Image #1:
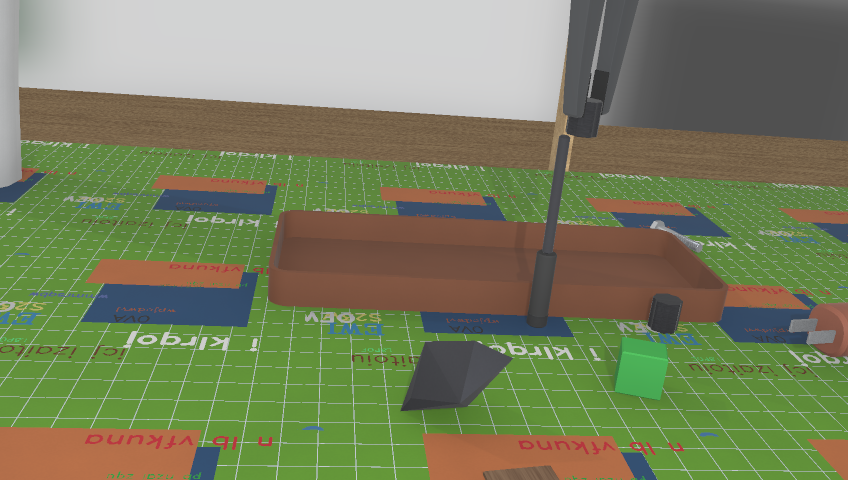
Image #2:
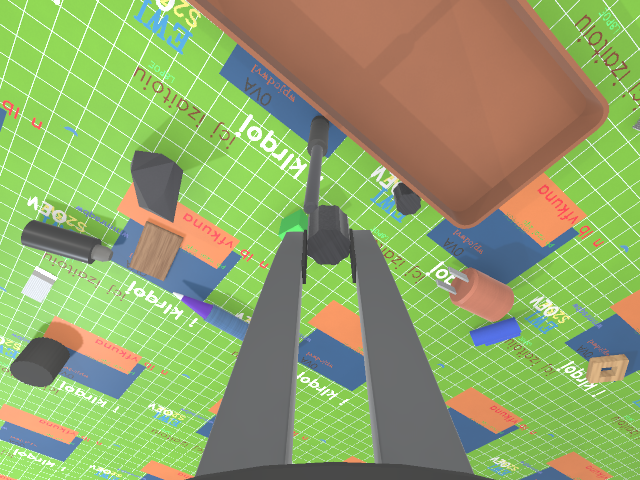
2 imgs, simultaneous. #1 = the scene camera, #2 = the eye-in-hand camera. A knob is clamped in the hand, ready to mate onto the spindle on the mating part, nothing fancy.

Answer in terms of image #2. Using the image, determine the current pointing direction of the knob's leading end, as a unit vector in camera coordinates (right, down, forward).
[0.01, -0.56, 0.83]
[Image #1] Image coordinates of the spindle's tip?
[564, 135]
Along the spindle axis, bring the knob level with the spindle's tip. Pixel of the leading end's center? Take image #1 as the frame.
[580, 136]
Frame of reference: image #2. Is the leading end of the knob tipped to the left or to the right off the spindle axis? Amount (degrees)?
Left, 2°
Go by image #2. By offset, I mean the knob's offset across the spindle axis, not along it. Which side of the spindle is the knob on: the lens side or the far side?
the far side
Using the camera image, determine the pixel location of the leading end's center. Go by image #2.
[327, 221]
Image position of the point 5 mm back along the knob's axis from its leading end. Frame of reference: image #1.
[582, 123]
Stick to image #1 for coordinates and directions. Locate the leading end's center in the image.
[580, 134]
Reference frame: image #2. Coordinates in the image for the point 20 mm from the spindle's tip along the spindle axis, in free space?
[306, 240]
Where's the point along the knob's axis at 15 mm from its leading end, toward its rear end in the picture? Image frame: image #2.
[328, 245]
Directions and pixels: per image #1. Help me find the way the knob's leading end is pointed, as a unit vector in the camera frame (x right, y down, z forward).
[-0.11, 0.94, 0.33]
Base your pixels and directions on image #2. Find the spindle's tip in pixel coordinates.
[310, 209]
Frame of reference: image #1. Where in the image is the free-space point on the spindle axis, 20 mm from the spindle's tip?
[571, 92]
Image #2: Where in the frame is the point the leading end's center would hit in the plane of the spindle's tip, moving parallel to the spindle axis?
[327, 220]
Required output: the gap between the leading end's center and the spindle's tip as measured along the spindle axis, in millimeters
1 mm
